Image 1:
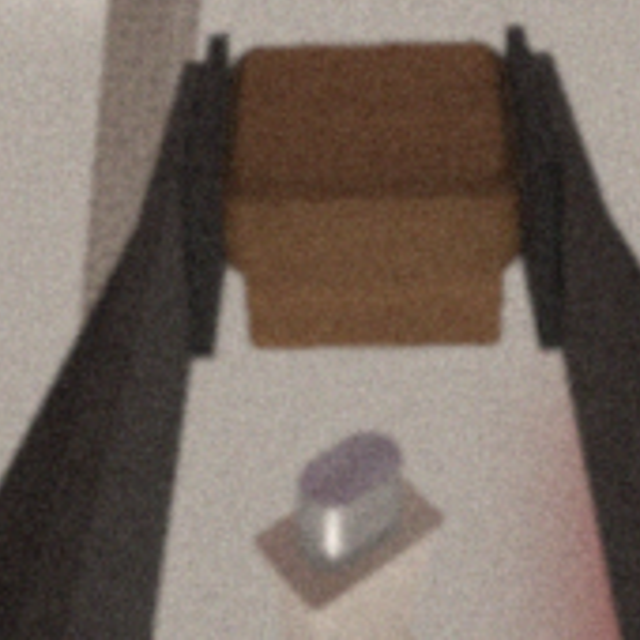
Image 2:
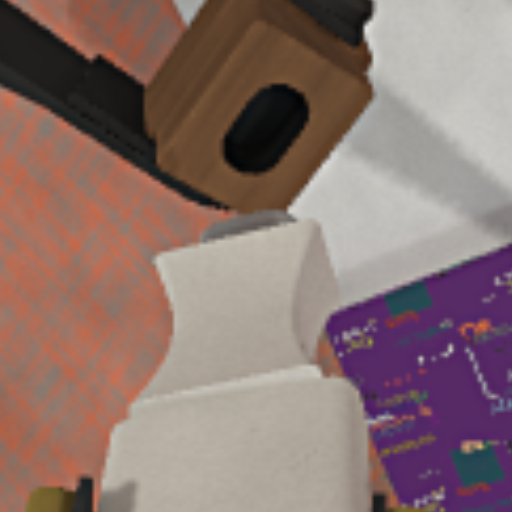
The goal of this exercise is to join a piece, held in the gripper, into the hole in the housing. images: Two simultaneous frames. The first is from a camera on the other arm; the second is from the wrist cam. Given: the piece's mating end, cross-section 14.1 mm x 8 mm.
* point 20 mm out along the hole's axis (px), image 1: (378, 399)
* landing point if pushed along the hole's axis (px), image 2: (235, 139)
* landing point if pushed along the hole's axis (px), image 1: (342, 294)
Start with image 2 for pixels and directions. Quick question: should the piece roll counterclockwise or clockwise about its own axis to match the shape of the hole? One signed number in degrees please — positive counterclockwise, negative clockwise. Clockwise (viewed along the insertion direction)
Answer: 40
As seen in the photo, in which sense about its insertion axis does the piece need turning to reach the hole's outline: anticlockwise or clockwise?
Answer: anticlockwise
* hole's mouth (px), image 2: (265, 130)
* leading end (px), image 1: (350, 467)
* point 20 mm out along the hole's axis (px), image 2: (278, 199)
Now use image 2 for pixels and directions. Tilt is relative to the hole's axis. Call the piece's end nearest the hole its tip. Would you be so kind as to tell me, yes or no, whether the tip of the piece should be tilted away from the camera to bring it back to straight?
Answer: No
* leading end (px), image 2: (251, 240)
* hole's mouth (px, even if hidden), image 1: (374, 274)
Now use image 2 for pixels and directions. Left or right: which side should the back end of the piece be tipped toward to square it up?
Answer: Right
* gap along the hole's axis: 28 mm
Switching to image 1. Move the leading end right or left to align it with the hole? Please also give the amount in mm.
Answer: right, 4 mm
